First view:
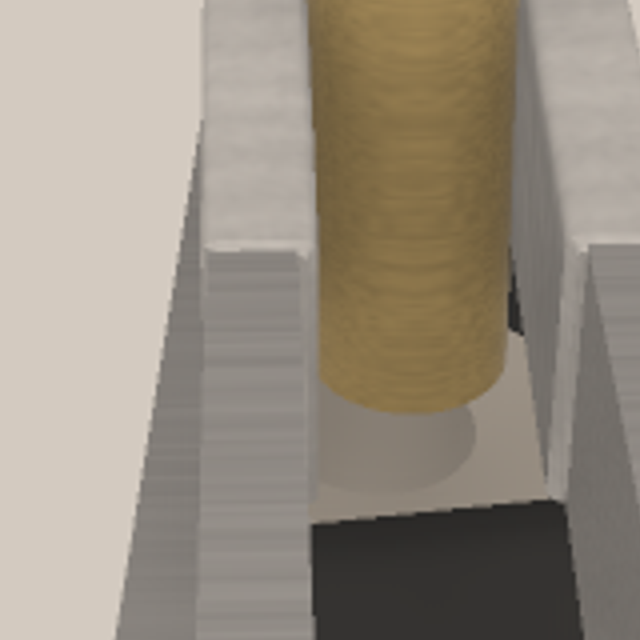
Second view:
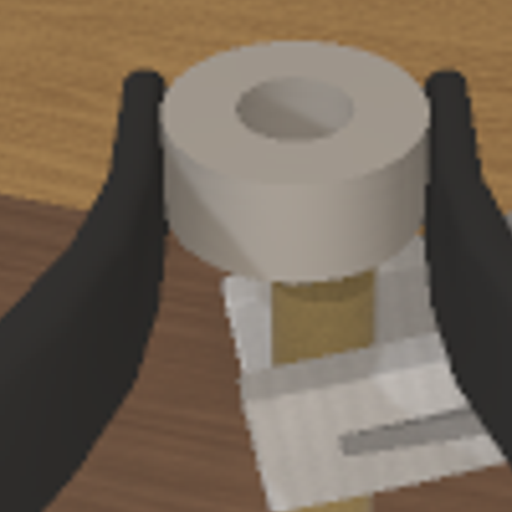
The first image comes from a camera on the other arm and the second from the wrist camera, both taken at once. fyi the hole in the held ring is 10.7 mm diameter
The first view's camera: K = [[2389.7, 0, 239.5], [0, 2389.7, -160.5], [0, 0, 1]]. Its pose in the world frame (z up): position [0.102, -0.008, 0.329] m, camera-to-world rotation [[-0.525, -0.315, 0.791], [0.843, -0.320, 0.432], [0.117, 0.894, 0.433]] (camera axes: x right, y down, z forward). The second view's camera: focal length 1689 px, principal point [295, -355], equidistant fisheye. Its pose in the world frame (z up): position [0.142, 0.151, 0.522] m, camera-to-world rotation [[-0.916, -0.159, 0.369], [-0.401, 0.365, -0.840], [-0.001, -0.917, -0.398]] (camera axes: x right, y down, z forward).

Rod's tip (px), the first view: [407, 350]
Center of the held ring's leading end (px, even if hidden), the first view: [376, 428]
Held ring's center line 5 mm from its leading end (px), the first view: [374, 501]
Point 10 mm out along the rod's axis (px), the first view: [405, 503]
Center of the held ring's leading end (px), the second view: [295, 205]
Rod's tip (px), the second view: [323, 269]
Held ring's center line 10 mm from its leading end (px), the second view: [295, 117]
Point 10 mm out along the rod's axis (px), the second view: [323, 186]
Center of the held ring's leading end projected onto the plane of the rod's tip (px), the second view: [295, 262]
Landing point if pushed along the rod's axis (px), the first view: [376, 321]
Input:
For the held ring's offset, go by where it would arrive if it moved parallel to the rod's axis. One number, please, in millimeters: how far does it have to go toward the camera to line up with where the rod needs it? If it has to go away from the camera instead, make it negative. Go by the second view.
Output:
+1 mm
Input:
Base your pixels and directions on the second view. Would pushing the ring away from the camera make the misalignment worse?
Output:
Yes
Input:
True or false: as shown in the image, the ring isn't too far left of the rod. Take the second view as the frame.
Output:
False
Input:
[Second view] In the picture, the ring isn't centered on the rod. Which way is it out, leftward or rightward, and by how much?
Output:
Leftward, 3 mm
